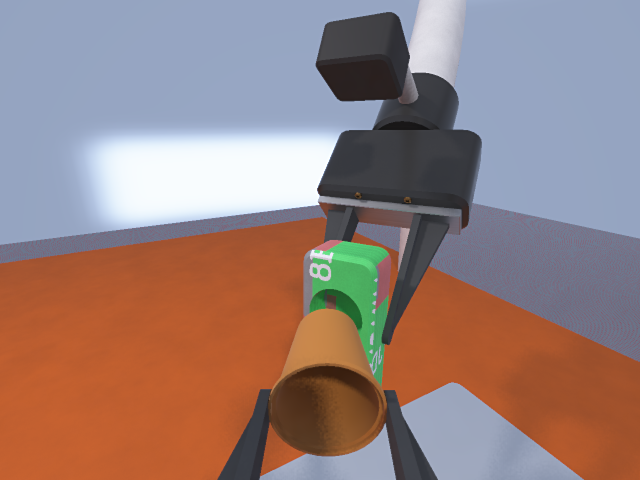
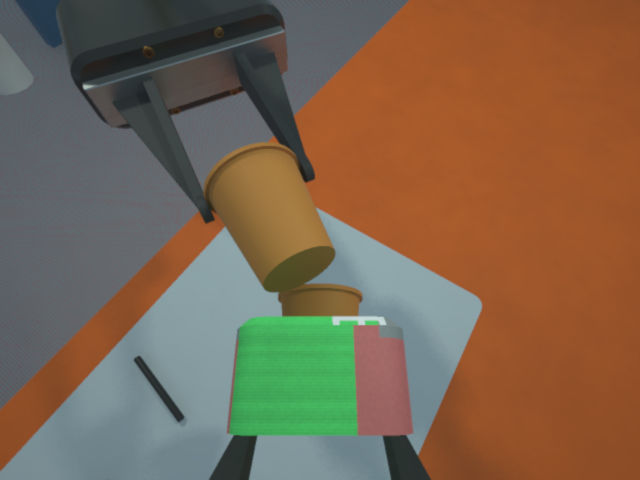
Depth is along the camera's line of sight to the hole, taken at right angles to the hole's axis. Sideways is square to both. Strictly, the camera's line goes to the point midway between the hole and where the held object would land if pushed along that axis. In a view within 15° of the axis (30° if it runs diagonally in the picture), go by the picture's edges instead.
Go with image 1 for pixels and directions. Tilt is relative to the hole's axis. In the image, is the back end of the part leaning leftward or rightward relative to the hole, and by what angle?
Rightward, 24°
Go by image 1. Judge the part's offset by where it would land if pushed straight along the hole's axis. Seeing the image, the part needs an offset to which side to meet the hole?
The left
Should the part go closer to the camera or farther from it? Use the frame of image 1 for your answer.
Farther
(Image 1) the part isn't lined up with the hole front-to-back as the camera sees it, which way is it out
forward, toward the camera
